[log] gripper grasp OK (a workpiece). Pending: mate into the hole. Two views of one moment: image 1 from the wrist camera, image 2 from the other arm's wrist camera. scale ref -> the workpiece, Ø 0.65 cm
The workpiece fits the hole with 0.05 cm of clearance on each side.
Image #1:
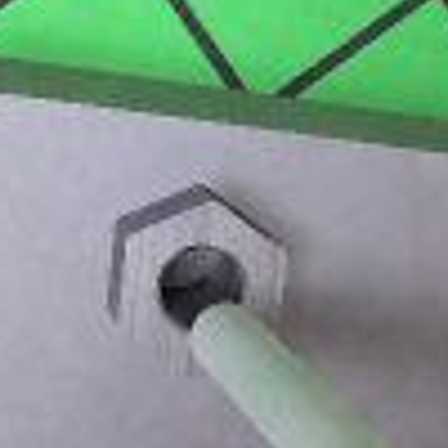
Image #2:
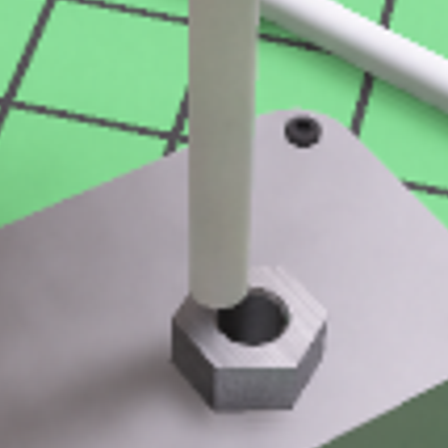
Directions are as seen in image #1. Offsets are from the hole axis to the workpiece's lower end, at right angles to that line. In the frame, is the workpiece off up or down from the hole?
down

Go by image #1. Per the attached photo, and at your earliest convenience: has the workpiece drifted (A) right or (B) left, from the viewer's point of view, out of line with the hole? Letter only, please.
A

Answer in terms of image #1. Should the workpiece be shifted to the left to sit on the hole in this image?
Yes

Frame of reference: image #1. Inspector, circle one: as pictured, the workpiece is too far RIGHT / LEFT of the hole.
Right

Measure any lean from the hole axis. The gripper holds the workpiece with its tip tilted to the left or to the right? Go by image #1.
The tip is tilted to the left.

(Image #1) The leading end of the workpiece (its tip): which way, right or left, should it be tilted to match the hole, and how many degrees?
Right, 3°

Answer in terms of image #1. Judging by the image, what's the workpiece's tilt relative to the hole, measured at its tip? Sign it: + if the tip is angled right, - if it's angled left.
-3°
